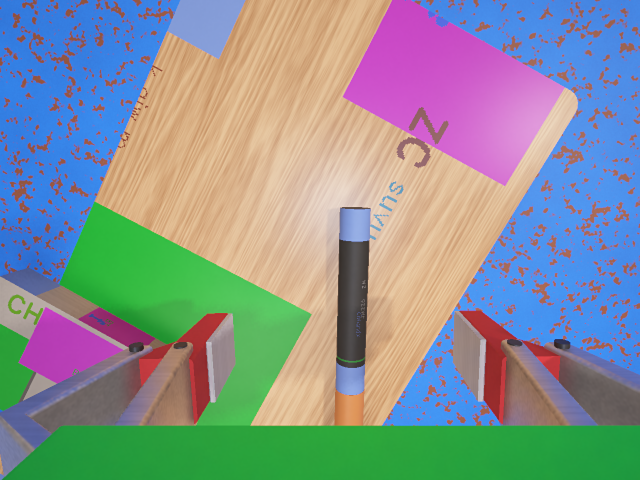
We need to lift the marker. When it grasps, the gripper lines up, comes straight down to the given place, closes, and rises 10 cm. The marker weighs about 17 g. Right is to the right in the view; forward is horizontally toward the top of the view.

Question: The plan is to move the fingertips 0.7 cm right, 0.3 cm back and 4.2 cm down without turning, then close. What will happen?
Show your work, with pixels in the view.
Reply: Open fingertips: (266, 311) and (442, 309)
Their height above the table: 0.7 cm
Way in: clear.
The fingers overlap it by 0.9 cm from their tips.
Width at the pads: 1.6 cm
Once gripped, the pads press on it head-on.
Weight: about 17 g
Center of mass: (351, 336), 1.5 cm horizontally from the middle of where it's gripped
The pads can hold that.
Answer: It's held firmly, and lifts cleanly.

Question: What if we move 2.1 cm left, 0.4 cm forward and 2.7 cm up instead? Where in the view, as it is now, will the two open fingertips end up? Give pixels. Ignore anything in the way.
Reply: (157, 359) and (416, 357)
